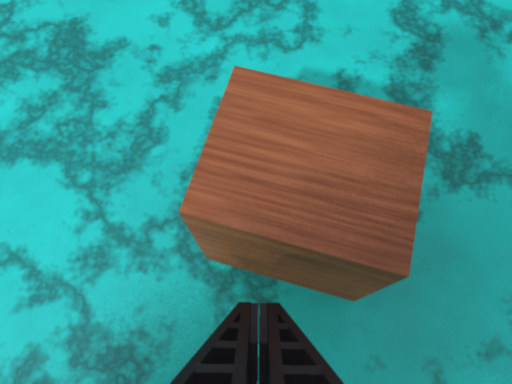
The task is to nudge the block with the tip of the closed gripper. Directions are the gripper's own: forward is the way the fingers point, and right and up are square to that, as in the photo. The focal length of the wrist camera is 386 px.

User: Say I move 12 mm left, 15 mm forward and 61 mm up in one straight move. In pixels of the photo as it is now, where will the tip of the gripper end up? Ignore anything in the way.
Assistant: [222, 122]

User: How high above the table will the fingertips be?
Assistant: 77 mm

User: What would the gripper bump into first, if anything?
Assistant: The block
